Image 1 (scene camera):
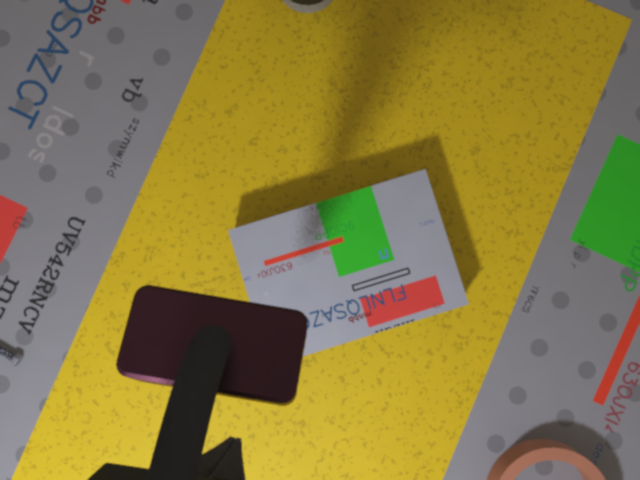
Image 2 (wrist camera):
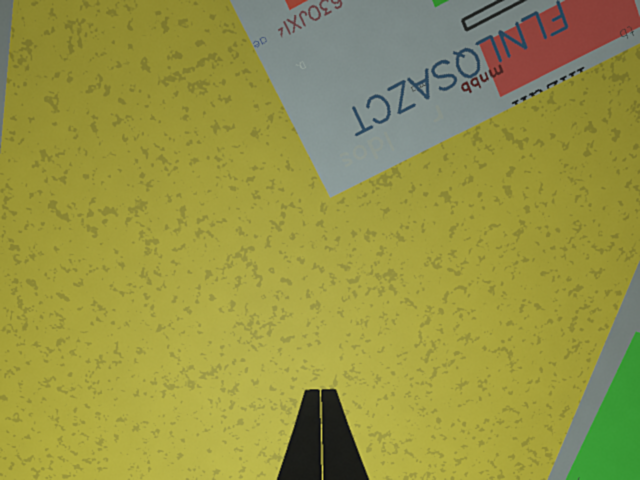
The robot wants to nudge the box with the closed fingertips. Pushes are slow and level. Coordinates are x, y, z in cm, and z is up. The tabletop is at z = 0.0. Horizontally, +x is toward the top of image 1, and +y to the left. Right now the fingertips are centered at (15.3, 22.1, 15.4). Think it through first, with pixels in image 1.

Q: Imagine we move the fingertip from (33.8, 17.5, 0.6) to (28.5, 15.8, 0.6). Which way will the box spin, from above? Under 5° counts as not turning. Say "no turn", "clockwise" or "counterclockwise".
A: Center of mass: (347, 267)
Path: (317, 166) to (337, 229)
Looking along the push, its line passes 0.2 cm left of the center of mass.
That leaves almost no lever to turn it.
Answer: no turn
